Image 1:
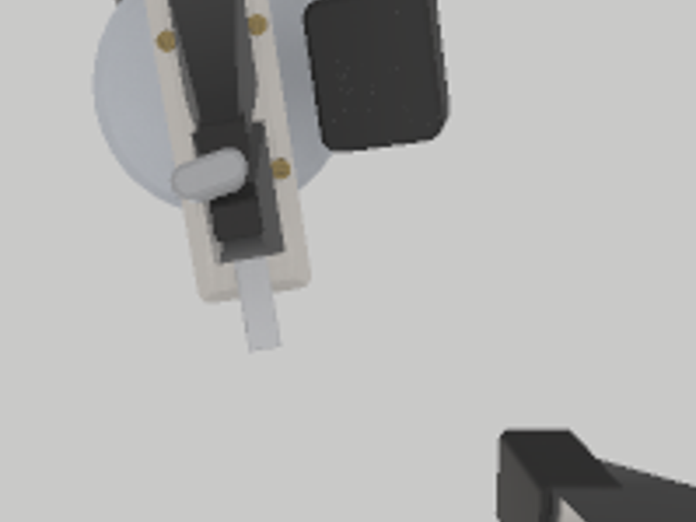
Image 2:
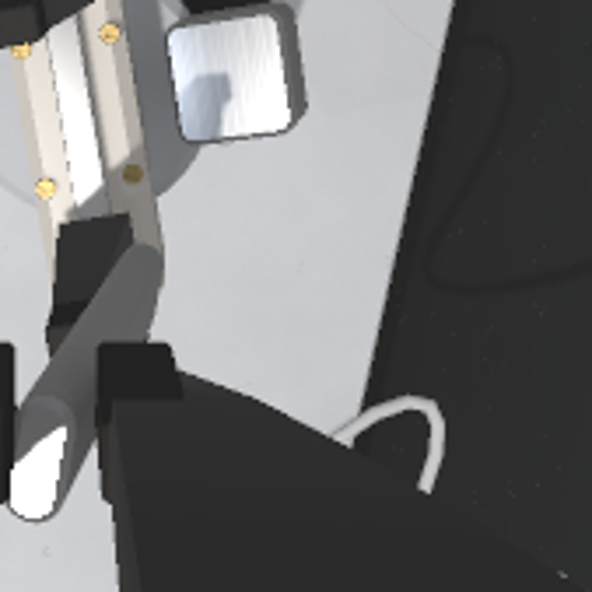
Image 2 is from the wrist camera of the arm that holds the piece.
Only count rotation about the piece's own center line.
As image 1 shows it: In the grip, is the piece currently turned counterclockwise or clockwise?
Counterclockwise
